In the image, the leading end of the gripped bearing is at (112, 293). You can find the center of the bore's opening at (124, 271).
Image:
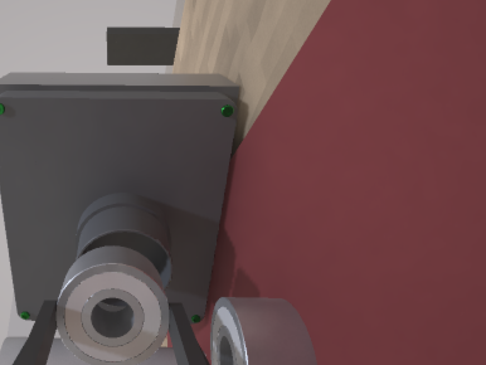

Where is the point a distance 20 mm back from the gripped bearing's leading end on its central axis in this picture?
(112, 317)

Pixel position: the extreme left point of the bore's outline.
(77, 271)

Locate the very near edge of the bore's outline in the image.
(124, 231)

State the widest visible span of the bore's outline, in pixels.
93 px

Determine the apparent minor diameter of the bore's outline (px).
74 px

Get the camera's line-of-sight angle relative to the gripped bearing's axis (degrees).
25.3 degrees

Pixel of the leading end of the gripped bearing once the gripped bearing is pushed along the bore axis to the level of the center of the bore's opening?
(113, 268)

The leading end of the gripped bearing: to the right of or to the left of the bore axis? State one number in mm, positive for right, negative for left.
-5.1

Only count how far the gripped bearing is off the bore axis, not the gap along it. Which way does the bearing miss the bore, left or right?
left

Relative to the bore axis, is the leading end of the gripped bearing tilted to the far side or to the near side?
far side

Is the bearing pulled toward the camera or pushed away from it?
pulled

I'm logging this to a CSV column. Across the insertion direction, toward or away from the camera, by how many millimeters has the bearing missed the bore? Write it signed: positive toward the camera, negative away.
1.6
